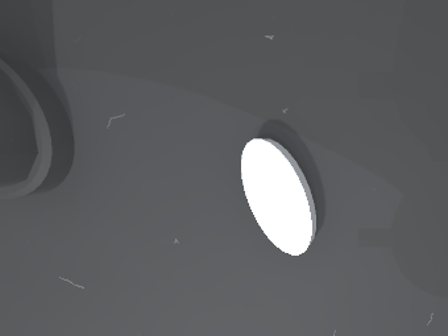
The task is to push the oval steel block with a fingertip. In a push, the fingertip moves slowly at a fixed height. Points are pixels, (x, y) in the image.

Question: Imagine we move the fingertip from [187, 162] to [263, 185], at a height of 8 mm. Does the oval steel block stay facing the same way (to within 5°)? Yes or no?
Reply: No
